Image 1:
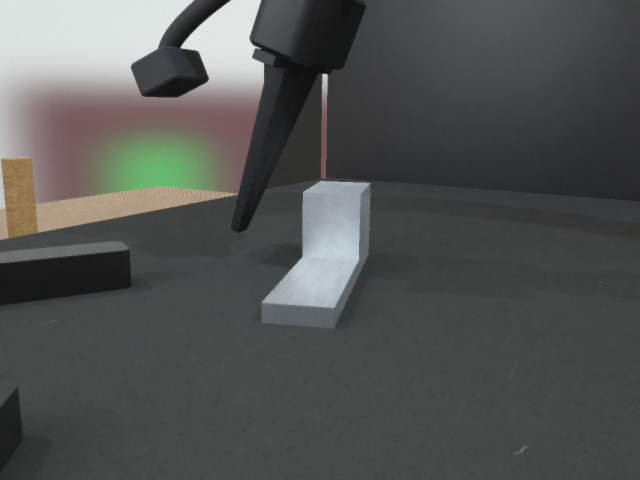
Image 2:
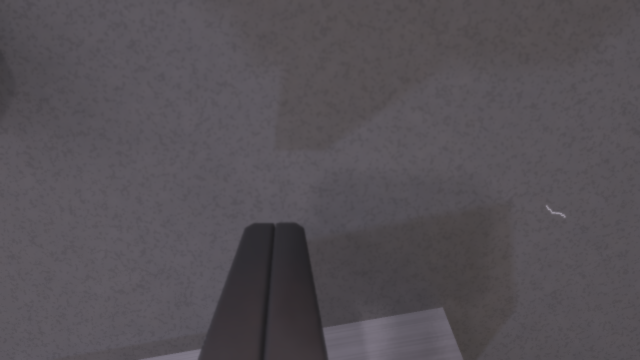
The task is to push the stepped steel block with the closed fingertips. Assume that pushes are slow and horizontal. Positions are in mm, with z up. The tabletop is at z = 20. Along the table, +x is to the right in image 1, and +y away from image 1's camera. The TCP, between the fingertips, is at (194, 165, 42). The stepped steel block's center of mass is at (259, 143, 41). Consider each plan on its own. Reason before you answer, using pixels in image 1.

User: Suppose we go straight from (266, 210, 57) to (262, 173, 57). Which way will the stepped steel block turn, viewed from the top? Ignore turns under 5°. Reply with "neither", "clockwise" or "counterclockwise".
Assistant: Center of mass: (333, 238)
Path: (342, 199) to (338, 207)
Looking along the push, its line passes 1 mm left of the center of mass.
That leaves almost no lever to turn it.
Answer: neither

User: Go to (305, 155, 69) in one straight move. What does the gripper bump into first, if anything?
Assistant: Path of the gripper's tip: (238, 229) to (404, 195)
Height above the table: 22 mm to 49 mm
After 36 mm, a finger hits the stepped steel block at (312, 186).
Answer: The stepped steel block
